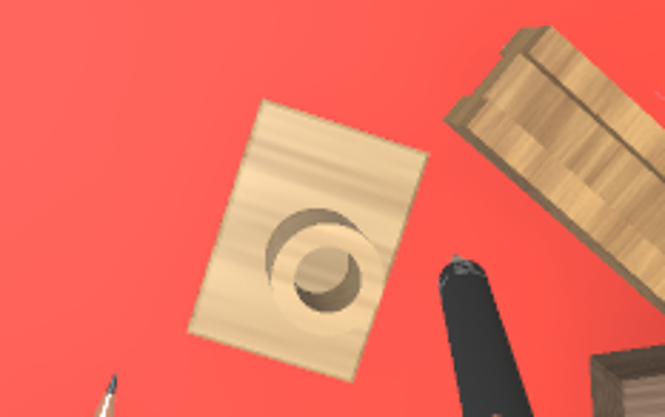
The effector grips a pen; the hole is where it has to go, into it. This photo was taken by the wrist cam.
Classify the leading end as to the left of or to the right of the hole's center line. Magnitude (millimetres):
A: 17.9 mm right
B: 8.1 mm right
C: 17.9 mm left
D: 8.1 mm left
A
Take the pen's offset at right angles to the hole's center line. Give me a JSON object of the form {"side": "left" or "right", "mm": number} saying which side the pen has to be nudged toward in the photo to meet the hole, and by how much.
{"side": "left", "mm": 17.9}
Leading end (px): (455, 255)
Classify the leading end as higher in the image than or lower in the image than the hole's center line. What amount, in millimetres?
Higher, 10.1 mm
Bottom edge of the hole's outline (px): (328, 313)
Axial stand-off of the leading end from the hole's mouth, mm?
Unclear from nearly end-on: probably 20 to 46 mm. A look from the side would help.
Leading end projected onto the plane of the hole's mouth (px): (418, 226)
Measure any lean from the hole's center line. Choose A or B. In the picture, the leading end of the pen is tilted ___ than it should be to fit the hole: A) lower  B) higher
B
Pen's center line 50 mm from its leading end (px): (480, 347)
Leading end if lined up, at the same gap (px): (349, 318)
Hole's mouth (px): (328, 279)
